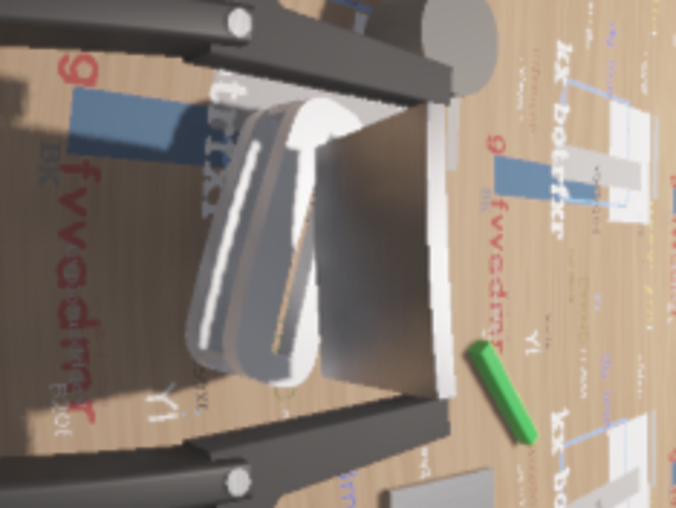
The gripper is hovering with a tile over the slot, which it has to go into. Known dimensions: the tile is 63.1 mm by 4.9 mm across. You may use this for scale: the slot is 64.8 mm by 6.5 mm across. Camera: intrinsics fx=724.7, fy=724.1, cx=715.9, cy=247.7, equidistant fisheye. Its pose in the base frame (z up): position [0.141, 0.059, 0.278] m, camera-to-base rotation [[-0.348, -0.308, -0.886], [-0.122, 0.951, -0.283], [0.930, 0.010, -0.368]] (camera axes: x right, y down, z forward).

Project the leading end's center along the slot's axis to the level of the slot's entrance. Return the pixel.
[305, 261]
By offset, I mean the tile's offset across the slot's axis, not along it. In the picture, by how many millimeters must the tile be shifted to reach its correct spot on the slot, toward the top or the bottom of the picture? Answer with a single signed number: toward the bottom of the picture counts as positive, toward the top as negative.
-5.1 mm
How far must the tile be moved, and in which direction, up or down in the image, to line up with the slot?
5.1 mm up
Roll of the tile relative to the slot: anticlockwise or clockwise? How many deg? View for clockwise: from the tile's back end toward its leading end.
anticlockwise, 18°
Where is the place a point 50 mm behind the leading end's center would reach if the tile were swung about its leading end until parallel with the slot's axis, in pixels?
[451, 266]
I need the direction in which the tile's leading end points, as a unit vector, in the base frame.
[-0.22, 0.00, -0.97]
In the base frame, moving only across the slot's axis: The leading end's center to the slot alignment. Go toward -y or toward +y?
-y
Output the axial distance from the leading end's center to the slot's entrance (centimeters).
0.82 cm
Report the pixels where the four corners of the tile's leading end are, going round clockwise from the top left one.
[313, 146], [328, 148], [336, 375], [321, 377]
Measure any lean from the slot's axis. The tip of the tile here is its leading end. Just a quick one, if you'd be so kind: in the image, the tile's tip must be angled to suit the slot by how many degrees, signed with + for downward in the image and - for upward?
-4°
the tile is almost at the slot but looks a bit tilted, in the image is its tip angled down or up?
its tip is angled down.
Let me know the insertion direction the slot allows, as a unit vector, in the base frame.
[0.00, 0.00, -1.00]
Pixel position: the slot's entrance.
[307, 242]
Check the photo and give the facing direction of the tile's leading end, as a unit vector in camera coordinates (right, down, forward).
[-0.83, 0.06, 0.56]
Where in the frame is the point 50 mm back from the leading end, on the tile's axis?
[415, 251]
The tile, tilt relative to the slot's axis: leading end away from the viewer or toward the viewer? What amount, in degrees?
away, 12°
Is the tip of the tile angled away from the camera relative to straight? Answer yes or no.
yes
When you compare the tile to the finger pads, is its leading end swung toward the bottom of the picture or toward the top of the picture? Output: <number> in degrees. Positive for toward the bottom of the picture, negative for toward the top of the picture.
4
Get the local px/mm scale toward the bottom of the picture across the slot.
3.6
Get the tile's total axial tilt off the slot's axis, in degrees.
13°
